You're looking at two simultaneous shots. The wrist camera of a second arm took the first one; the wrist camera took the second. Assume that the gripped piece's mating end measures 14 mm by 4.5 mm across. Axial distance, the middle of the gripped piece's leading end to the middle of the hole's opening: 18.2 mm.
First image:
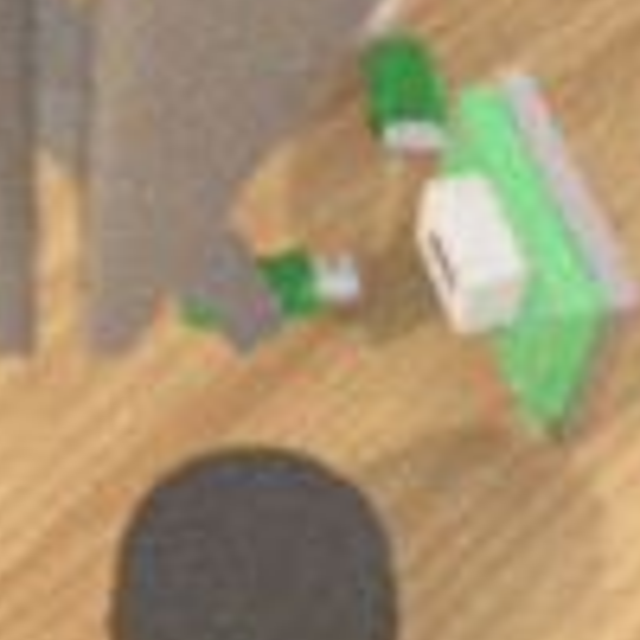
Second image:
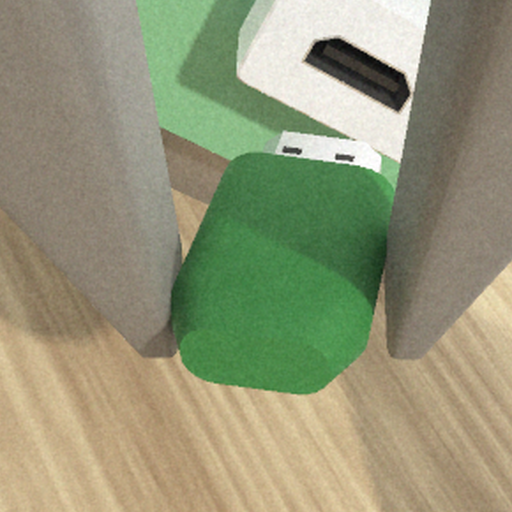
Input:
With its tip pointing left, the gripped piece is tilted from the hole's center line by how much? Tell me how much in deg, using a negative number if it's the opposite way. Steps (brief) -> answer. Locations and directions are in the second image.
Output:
Tip at [324, 151]
30 mm back along its center line: [273, 307]
If it were straight, that would be at [333, 304]
The difference has a component of 60.3 px left
At about 10.05 px/mm, that's 60.3 / 10.05 = 6.0 mm
Its tail end leans asin(6.0 / 30) = 12° that way, so its tip points right
So: -12
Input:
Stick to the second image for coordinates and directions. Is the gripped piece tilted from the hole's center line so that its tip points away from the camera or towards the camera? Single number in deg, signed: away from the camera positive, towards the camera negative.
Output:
-1
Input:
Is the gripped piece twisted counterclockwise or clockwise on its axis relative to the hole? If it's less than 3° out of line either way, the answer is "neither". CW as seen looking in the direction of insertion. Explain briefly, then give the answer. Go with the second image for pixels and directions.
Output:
Across its tip, its midline runs from [266, 144] to [381, 159]
Matched to the hole, that would run from [273, 120] to [373, 181]
So it's rolled about 28° counterclockwise
So: Counterclockwise
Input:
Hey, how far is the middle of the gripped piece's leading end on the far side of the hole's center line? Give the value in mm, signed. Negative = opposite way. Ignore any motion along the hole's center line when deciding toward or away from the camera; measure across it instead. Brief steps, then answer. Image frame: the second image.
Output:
The second image: tip at [324, 151], hole at [362, 71]
The first image: tip at [355, 273], hole at [442, 258]
Let g be the gap along the axis, d the offset away from the second image's camera, and s the offset to the right in the second image
s ≈ -5.6 mm
In the second image it looks 8.7 mm out along the axis: 0.44 g + 0.9 d + 0.04 s = 8.7
In the first image it looks 19.0 mm out along the axis: 0.96 g + 0.11 d - 0.27 s = 19.0
Solving: g = 18.1 mm, d = 1.1 mm
So: 1.1
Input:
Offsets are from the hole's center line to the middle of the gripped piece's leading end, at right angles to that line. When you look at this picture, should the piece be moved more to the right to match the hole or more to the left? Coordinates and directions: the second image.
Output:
right
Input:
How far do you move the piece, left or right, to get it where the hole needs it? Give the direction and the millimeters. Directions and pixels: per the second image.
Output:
5.6 mm right
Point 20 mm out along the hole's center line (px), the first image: [353, 279]
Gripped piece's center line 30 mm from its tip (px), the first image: [218, 295]
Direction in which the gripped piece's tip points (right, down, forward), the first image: [0.99, -0.15, -0.04]
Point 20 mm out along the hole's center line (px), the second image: [371, 147]
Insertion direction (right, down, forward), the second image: [-0.11, -0.67, 0.73]
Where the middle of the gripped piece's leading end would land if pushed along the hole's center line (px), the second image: [320, 82]
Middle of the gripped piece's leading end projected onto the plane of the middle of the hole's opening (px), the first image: [434, 255]
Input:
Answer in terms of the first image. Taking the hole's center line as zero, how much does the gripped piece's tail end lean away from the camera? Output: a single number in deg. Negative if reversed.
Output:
11
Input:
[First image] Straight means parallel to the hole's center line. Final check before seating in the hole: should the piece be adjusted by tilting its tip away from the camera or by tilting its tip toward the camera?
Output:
It should be adjusted by tilting its tip 11° away from the camera.
